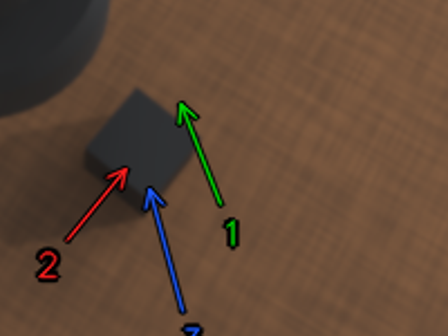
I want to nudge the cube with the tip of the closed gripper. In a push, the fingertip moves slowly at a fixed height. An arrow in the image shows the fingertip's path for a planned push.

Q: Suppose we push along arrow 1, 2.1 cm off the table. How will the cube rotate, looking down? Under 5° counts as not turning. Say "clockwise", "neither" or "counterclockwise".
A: counterclockwise
